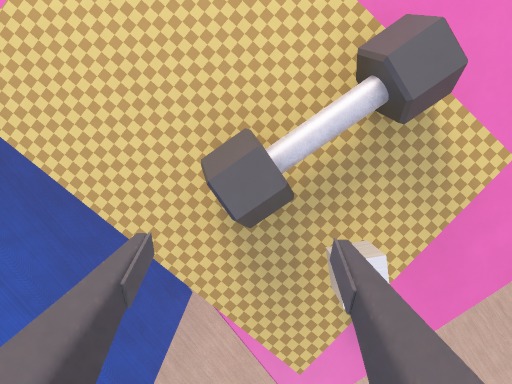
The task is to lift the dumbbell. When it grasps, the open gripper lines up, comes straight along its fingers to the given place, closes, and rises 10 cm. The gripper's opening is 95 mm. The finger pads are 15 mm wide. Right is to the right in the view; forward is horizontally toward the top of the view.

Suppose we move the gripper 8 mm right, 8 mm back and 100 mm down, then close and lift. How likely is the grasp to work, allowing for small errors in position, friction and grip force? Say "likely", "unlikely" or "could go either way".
unlikely
